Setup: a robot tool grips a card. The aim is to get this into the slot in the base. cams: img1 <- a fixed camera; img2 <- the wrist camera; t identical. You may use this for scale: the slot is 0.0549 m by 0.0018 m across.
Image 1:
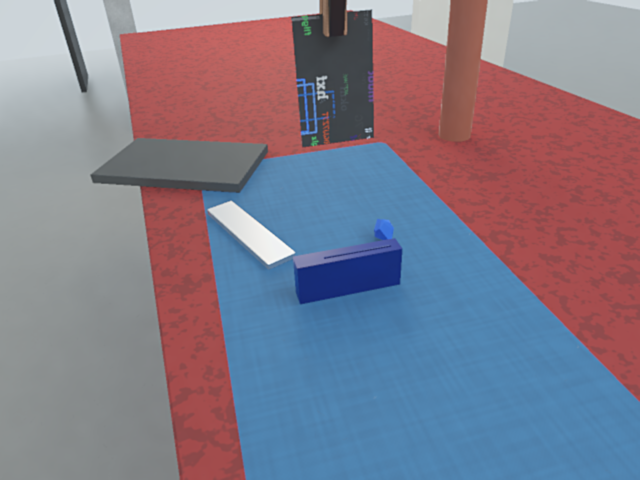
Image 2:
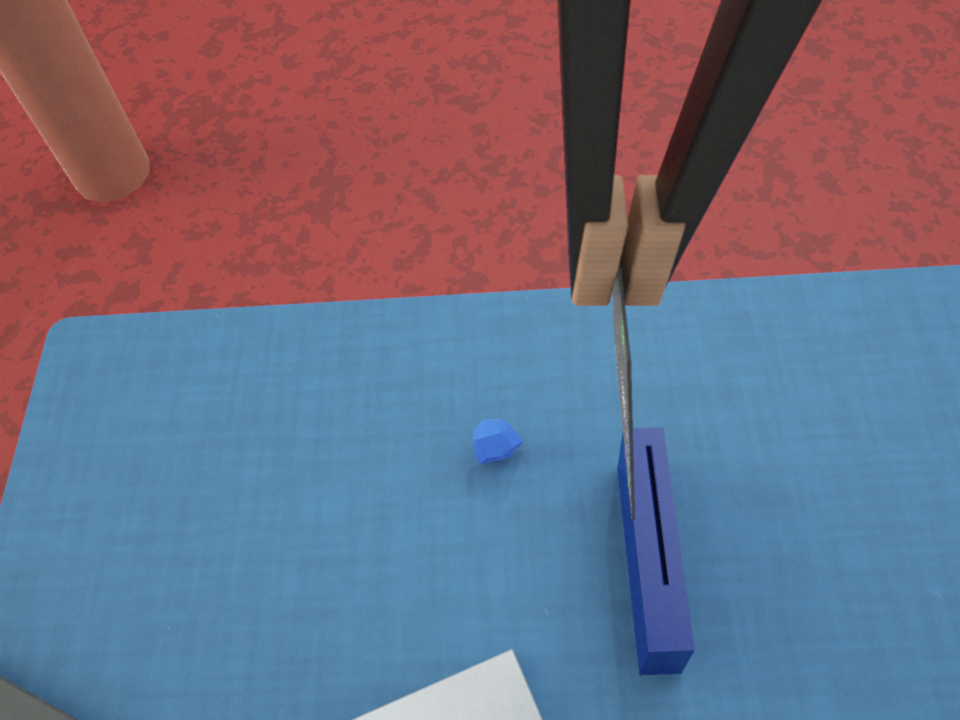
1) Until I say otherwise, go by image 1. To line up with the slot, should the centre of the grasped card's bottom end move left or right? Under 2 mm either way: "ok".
Right

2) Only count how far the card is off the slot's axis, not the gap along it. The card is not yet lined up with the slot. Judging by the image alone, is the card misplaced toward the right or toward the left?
Toward the left

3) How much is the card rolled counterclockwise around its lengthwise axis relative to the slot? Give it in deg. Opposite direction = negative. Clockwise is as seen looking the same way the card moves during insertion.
-1

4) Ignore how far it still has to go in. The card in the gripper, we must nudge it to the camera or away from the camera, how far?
To the camera, 15.7 mm.

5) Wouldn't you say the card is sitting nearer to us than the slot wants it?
No

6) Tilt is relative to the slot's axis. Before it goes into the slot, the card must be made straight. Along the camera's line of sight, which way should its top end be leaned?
Toward the camera

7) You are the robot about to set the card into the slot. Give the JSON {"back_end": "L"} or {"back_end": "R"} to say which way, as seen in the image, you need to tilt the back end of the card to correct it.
{"back_end": "R"}

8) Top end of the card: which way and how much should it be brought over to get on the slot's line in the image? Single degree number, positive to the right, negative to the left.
2°
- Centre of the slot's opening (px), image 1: x=357, y=251
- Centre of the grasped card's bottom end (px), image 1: x=338, y=142
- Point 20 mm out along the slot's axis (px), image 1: x=358, y=230
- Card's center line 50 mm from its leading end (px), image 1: x=335, y=70
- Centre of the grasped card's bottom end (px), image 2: x=624, y=431
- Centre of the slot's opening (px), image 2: x=657, y=511
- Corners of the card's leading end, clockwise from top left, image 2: x=615, y=355, x=618, y=355, x=634, y=515, x=631, y=515
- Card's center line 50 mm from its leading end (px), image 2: x=620, y=339
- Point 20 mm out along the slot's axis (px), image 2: x=663, y=490
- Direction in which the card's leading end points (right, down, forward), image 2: [0.16, 0.51, 0.85]
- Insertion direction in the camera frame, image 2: [0.07, 0.52, 0.85]
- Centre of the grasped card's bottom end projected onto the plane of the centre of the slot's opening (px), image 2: x=608, y=536
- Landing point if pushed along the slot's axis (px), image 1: x=340, y=240

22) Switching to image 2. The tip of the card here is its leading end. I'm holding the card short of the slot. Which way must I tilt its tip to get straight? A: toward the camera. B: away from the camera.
A

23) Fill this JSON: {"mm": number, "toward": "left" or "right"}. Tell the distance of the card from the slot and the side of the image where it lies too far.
{"mm": 15.7, "toward": "left"}

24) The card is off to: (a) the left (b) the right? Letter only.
a
